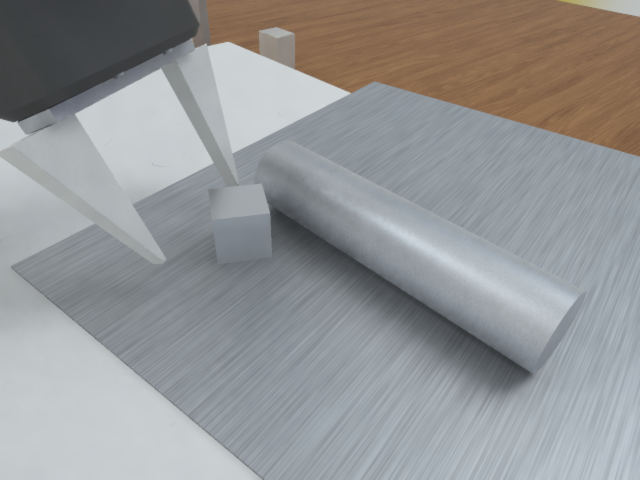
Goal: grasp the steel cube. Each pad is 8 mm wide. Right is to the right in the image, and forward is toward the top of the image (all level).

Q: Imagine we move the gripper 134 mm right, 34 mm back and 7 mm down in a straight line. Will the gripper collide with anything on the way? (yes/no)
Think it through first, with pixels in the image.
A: Path of the gripper's tip: (201, 220) to (469, 279)
Height above the table: 14 mm to 8 mm
After 12 mm, a finger hits the steel rod at (256, 188).
Answer: yes
